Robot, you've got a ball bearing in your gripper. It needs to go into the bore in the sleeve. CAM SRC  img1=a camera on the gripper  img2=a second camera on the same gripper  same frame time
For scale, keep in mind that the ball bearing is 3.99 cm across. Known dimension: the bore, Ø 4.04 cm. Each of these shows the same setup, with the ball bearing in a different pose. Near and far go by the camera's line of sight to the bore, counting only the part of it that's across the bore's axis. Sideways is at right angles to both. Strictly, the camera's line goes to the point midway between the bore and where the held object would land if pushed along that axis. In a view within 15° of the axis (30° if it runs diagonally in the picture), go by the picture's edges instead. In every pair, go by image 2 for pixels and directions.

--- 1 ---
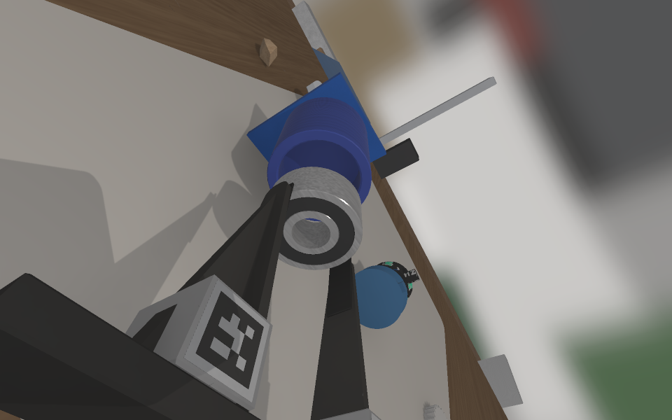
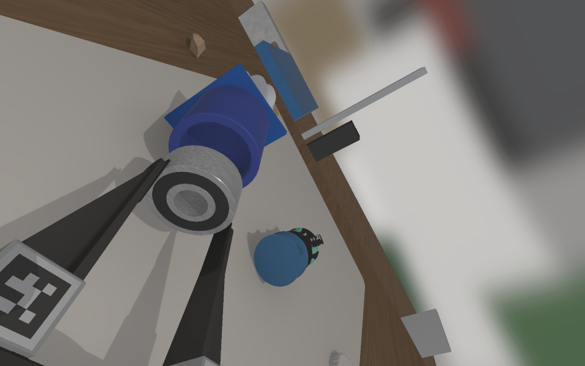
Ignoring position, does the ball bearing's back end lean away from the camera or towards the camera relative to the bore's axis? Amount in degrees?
0 degrees
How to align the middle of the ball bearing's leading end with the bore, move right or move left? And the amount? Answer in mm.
0 mm
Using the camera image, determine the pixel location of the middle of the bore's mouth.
(214, 157)
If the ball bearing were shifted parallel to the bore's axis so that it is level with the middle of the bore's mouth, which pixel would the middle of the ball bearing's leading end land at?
(214, 157)
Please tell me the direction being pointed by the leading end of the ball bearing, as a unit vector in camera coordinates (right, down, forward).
[0.04, -0.59, 0.81]

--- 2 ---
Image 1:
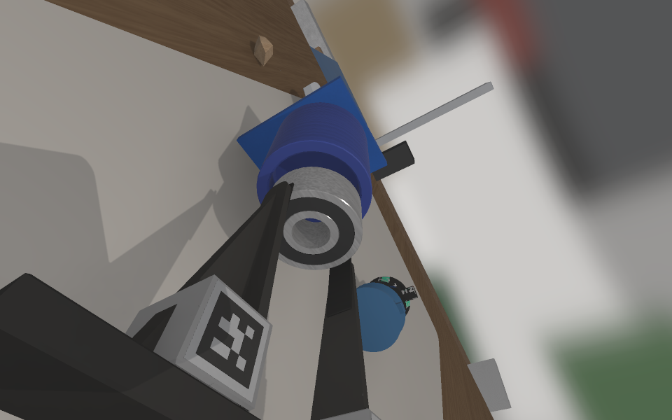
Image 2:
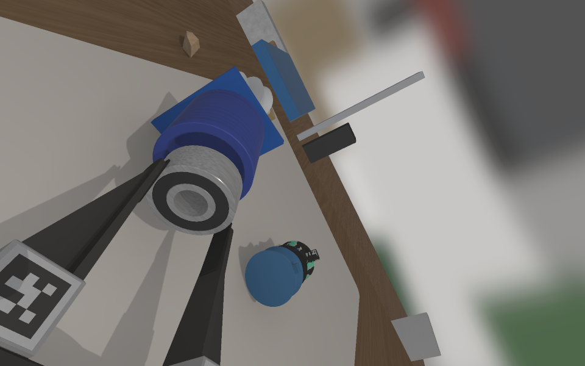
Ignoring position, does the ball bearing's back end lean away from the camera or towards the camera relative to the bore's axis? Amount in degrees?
0 degrees
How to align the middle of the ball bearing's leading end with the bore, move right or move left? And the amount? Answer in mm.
Left, 2 mm
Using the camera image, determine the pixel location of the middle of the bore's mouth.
(203, 169)
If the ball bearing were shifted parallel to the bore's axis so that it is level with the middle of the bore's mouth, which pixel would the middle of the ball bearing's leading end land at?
(206, 173)
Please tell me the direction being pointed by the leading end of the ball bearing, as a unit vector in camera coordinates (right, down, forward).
[0.04, -0.59, 0.81]
